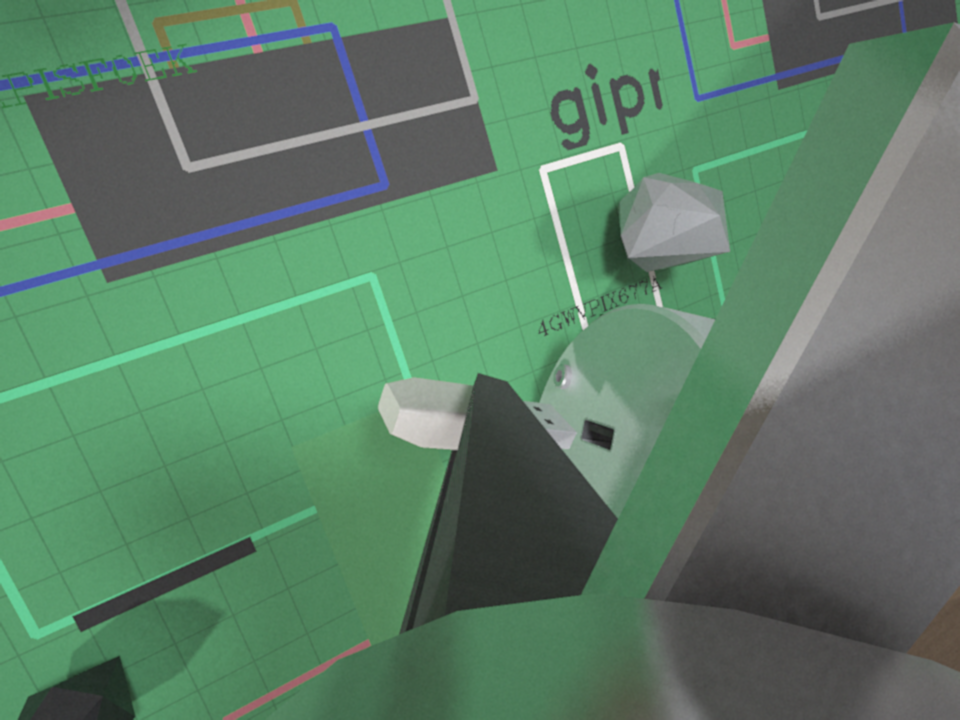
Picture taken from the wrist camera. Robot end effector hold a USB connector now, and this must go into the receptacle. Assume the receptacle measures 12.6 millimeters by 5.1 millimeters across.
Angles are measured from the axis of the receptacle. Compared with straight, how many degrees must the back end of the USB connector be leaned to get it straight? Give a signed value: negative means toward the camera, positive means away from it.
+6°

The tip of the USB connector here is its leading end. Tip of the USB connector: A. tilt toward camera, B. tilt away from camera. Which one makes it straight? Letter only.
A

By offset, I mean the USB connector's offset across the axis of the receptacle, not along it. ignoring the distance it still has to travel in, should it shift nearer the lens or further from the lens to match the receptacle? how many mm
further from the lens, 2.8 mm

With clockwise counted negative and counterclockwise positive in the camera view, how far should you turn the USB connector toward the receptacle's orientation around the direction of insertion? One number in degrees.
+21°

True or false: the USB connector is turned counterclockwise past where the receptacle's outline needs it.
False

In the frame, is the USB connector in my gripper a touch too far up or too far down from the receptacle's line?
up

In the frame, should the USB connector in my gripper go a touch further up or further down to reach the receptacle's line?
down
